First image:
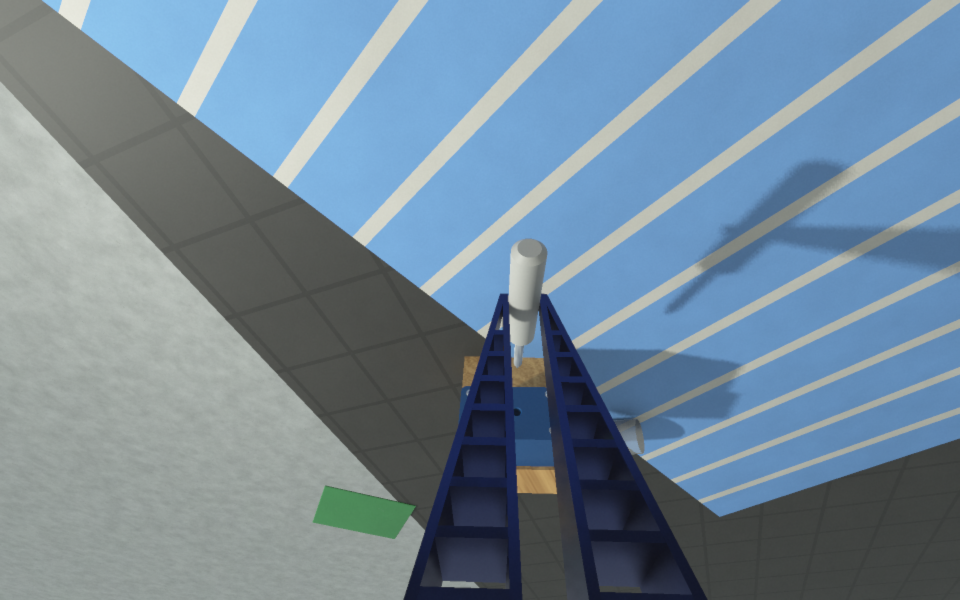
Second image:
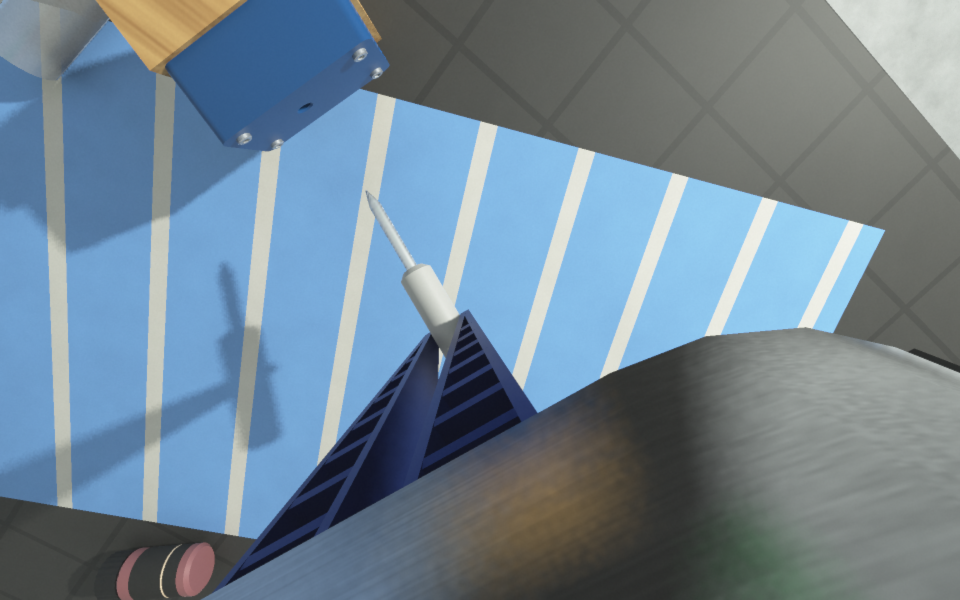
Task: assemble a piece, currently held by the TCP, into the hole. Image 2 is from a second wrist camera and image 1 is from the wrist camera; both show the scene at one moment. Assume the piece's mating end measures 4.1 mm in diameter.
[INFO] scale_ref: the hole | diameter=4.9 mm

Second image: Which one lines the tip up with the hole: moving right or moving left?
left

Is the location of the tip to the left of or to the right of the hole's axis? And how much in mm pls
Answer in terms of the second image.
1.2 mm right

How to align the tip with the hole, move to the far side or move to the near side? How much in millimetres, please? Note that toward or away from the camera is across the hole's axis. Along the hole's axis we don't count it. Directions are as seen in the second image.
2.0 mm to the near side

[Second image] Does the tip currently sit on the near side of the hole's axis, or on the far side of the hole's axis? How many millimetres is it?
2.0 mm to the far side
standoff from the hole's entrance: 31.7 mm
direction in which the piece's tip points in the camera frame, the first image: [0.03, 0.55, 0.83]

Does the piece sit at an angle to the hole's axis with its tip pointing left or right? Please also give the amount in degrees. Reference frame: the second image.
3.6 degrees right

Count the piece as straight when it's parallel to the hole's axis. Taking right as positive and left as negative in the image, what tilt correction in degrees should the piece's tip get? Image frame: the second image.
-3.6°
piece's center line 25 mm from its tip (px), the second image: (401, 250)
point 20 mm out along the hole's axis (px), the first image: (517, 386)

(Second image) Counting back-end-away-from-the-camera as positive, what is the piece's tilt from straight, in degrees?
-18.3 degrees
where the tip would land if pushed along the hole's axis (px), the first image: (514, 408)
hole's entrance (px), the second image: (305, 108)
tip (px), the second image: (366, 190)
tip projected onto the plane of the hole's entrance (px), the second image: (309, 107)
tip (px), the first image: (517, 367)
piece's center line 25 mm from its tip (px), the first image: (519, 344)
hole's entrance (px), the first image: (516, 411)
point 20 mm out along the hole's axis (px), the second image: (342, 162)
